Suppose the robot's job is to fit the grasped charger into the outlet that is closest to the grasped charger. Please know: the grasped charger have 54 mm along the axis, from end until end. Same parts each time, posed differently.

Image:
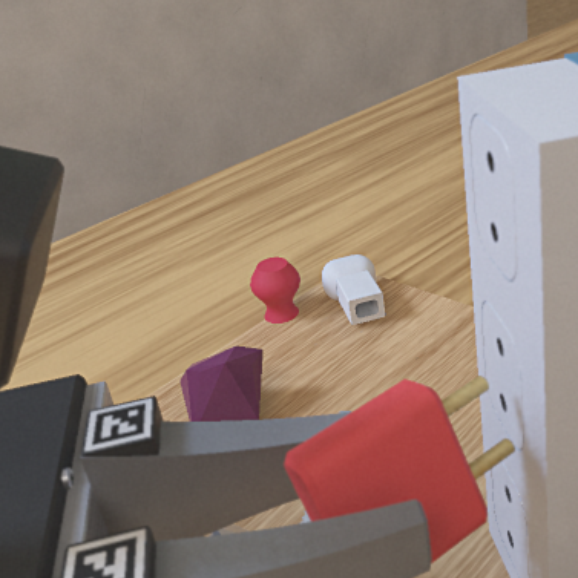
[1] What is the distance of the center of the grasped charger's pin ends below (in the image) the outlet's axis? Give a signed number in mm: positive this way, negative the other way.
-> 9.5

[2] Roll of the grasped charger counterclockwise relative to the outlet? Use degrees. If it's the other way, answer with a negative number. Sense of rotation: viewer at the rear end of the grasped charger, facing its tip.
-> 20

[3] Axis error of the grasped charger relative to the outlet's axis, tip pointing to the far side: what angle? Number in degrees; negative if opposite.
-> 12

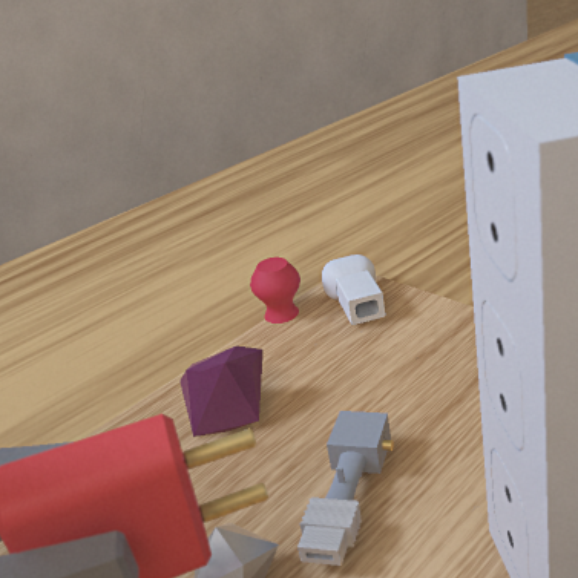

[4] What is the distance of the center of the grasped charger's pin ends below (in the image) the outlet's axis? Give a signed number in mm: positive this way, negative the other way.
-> 7.5

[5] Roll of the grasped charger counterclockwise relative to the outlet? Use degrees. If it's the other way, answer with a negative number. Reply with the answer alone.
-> -7

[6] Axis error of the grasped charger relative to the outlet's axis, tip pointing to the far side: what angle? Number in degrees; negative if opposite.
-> 7

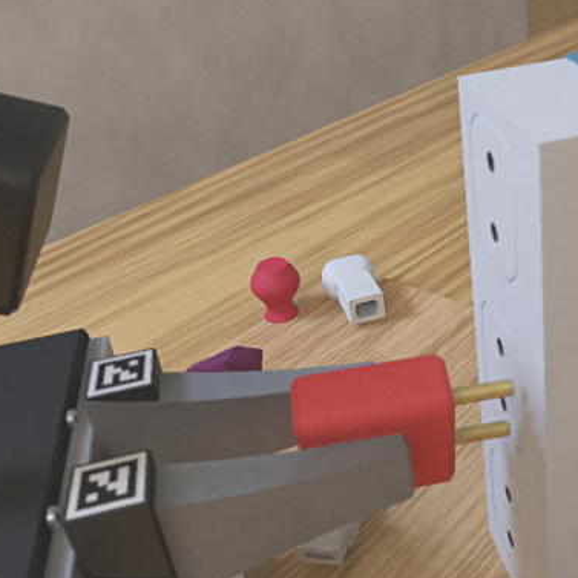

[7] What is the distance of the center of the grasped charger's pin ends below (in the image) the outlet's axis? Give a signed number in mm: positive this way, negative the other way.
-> 8.8

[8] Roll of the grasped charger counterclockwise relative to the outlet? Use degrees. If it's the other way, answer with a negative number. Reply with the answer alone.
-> -18

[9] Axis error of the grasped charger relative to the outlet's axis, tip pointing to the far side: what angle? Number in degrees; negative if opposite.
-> -4

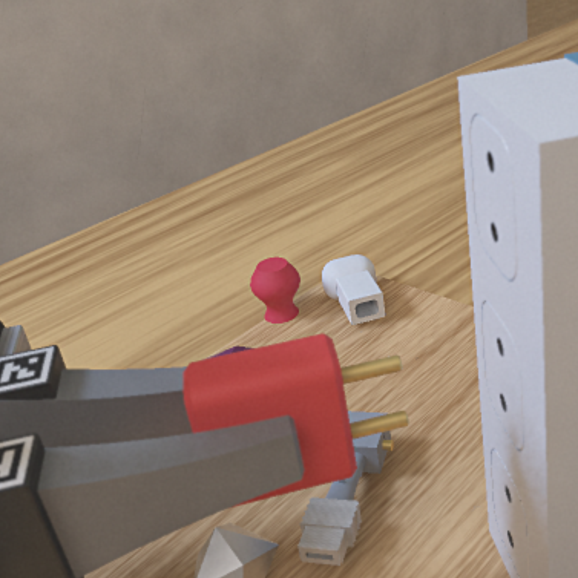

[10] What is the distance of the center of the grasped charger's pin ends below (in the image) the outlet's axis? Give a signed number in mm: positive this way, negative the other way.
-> -2.0

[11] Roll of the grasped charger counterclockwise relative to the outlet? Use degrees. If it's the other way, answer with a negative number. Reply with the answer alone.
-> -2

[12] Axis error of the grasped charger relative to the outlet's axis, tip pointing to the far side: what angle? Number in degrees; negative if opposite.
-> 0

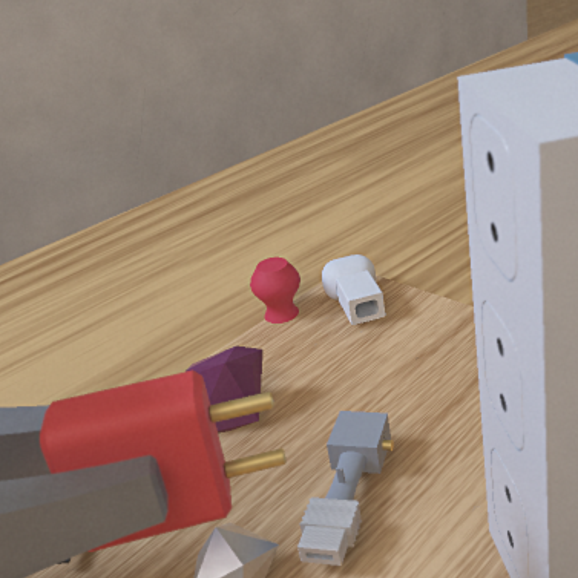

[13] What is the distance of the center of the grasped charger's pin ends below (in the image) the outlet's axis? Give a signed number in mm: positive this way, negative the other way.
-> 0.0

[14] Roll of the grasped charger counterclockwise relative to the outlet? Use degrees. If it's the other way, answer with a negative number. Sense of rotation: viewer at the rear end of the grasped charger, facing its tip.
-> 0

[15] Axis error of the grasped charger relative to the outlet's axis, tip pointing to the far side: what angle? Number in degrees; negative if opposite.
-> 0

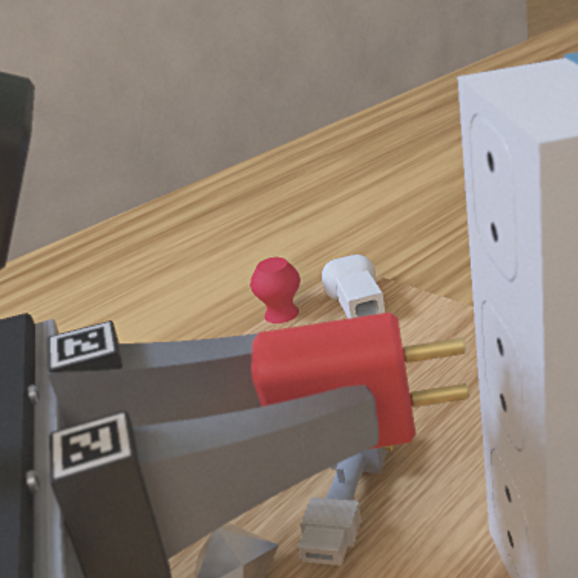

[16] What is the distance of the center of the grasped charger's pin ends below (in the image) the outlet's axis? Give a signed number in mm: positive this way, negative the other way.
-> -3.9

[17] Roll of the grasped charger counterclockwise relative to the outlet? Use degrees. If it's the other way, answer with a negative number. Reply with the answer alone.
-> -13

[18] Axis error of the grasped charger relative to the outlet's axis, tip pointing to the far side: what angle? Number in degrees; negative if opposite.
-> -8

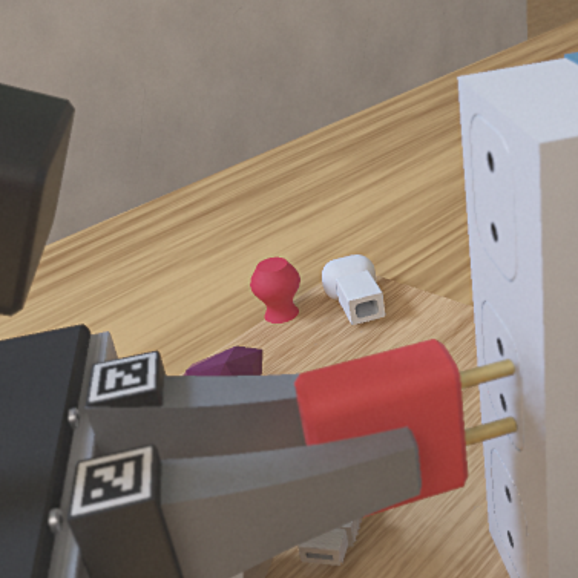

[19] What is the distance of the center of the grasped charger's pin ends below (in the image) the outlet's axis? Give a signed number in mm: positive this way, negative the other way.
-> 5.9

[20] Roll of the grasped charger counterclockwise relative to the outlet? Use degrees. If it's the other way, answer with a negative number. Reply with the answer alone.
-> -1

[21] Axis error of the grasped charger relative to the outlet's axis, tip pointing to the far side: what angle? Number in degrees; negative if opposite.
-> 2

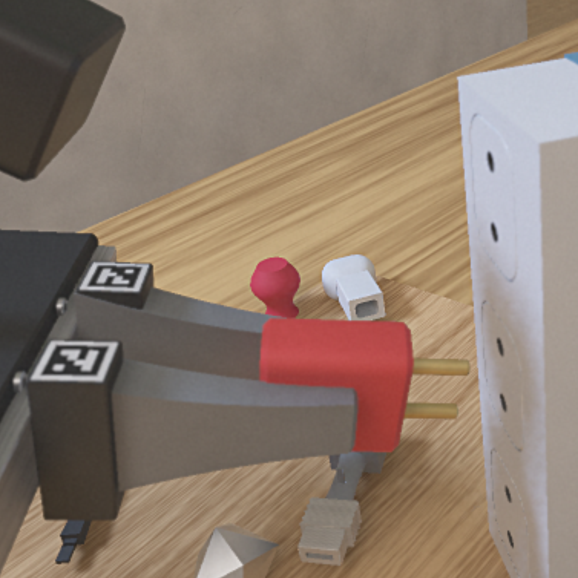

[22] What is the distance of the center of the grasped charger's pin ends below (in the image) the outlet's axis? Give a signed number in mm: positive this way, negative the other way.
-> 1.4

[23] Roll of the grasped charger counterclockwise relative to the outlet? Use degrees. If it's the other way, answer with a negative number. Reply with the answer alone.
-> -15
